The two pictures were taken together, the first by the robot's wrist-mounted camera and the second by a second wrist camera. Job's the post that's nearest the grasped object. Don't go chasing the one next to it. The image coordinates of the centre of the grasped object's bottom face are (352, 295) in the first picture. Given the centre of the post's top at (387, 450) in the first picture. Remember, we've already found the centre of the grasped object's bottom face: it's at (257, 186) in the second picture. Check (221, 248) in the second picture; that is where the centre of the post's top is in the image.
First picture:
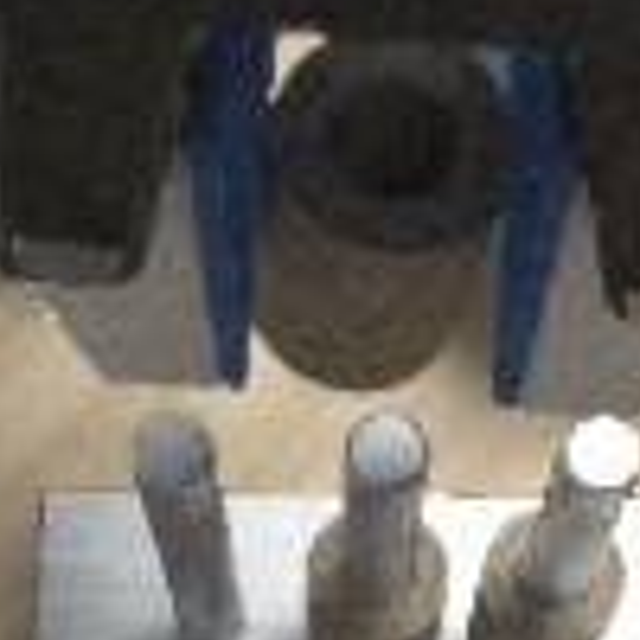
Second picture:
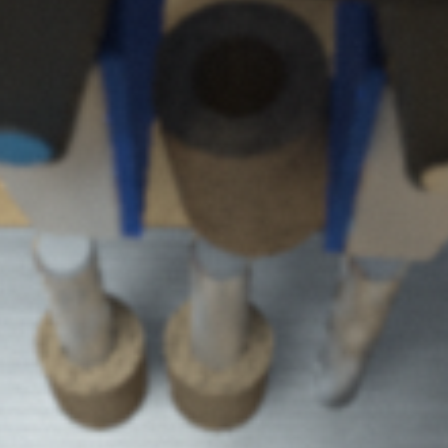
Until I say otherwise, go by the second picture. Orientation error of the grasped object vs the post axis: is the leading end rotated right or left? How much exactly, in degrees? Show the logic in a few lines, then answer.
Leading end at (257, 186)
10 mm back along its center line: (248, 135)
If it were straight, that would be at (261, 135)
The difference has a component of 13.0 px left
At about 12.93 px/mm, that's 13.0 / 12.93 = 1.0 mm
Its tail end leans asin(1.0 / 10) = 6° that way, so its leading end points right
Answer: 6° right
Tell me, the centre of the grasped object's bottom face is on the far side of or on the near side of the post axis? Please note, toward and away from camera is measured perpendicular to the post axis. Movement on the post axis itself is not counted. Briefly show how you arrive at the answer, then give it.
The second picture: leading end at (257, 186), post at (221, 248)
The first picture: leading end at (352, 295), post at (387, 450)
Let g be the gap along the axis, d the offset away from the second picture's camera, and s the offset to the right in the second picture
s ≈ 2.9 mm
In the second picture it looks 5.3 mm out along the axis: 0.35 g + 0.93 d - 0.03 s = 5.3
In the first picture it looks 9.3 mm out along the axis: 0.34 g - 0.94 d - 0.02 s = 9.3
Solving: g = 21.3 mm, d = -2.2 mm
Answer: near side
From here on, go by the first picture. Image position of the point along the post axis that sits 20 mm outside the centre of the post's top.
(396, 340)
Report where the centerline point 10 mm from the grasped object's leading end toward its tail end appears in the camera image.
(372, 223)
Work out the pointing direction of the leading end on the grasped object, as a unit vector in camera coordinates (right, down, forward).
[-0.13, 0.25, 0.96]
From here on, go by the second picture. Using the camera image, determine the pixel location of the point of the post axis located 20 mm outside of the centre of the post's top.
(224, 165)
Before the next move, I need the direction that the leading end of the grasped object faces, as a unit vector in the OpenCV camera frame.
[0.07, 0.25, 0.96]
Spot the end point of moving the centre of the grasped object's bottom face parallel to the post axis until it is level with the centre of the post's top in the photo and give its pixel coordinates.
(249, 271)
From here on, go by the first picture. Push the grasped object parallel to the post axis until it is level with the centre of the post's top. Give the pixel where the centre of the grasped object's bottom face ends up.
(349, 418)
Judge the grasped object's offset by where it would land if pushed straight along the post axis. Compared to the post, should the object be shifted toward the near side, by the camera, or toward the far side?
Toward the near side, 2.3 mm.
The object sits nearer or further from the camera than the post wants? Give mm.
Further, 2.3 mm.
